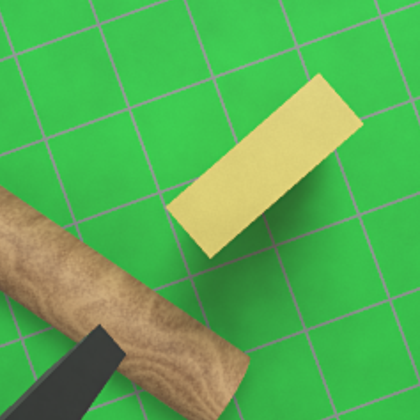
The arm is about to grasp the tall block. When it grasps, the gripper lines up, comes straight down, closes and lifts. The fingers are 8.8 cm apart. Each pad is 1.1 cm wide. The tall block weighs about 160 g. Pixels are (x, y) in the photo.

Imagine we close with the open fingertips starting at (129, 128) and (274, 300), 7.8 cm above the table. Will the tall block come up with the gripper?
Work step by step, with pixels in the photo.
Way in: clear.
The fingers overlap it by 3.4 cm from their tips.
Width at the pads: 2.2 cm
Once gripped, the pads press on it head-on.
Weight: about 160 g
Center of mass: (263, 164), 3.2 cm horizontally from the middle of where it's gripped
The pads can hold that.
Answer: Yes.
